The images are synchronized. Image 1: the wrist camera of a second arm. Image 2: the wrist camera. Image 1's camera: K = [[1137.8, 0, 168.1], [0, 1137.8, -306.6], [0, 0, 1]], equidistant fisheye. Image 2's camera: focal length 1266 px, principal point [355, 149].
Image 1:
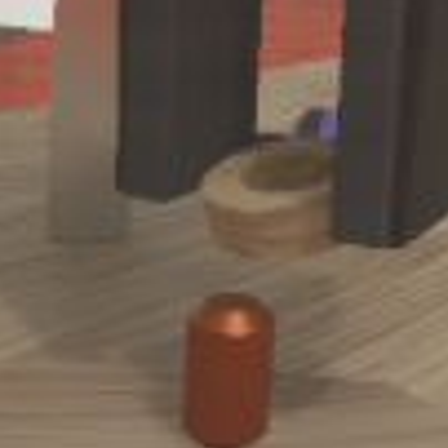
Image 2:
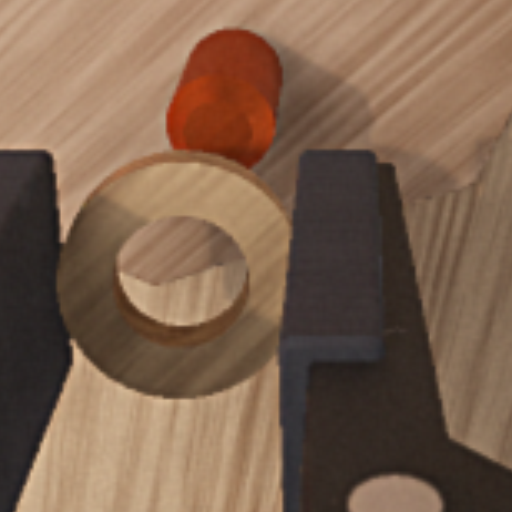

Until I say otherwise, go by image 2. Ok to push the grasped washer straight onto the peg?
No. Swing the grasped washer's back end 3° left and 14° away from the camera, pivoting on its leading end. Shift the grasped washer 9.9 mm toward the camera. Then slide it straight on.
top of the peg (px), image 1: [233, 302]
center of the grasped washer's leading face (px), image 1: [295, 219]
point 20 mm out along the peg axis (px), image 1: [242, 147]
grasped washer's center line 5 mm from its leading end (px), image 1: [289, 184]
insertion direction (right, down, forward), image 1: [-0.05, 0.99, -0.14]
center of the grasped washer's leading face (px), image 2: [183, 263]
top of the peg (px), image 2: [217, 133]
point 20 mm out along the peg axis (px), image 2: [193, 221]
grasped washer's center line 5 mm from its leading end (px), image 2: [181, 277]
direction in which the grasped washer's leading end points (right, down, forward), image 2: [-0.11, -0.16, 0.98]
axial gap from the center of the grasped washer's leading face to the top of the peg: 8.9 mm
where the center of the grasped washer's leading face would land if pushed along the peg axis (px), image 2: [194, 222]
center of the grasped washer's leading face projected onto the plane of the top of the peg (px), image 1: [290, 284]

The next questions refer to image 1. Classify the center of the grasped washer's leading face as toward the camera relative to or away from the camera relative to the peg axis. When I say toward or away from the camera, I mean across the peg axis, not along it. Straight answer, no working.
away
